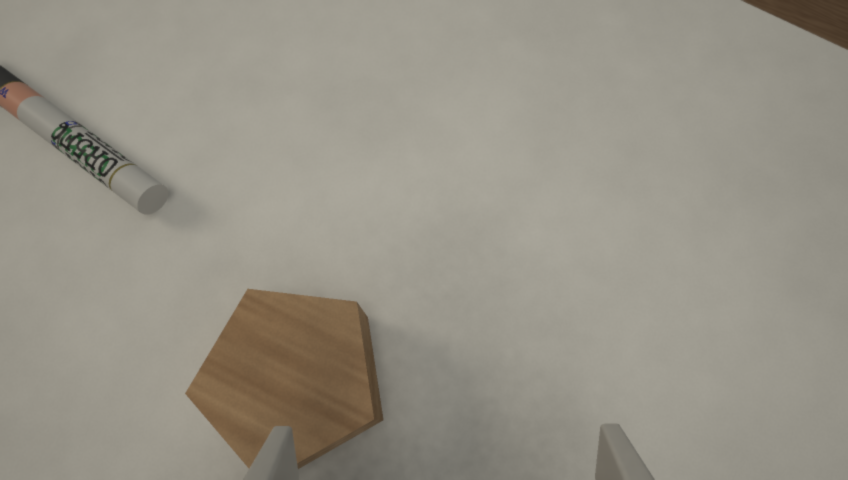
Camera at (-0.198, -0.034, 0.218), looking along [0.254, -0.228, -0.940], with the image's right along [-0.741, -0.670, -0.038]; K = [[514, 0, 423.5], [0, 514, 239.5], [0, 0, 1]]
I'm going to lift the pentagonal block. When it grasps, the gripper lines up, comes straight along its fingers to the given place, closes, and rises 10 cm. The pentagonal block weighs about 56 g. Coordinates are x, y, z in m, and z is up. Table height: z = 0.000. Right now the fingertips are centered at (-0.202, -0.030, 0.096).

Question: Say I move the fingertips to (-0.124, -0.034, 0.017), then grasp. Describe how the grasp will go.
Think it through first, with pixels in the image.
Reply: Open fingertips: (225, 296) and (387, 293)
Their height above the table: 0.017 m
Way in: clear.
The fingers overlap it by 0.023 m from their tips.
Width at the pads: 0.050 m
Once gripped, the pads press on it about 20° from head-on.
Weight: about 56 g
Center of mass: (296, 377)
The pads can hold that.
Answer: It's held firmly, and lifts cleanly.
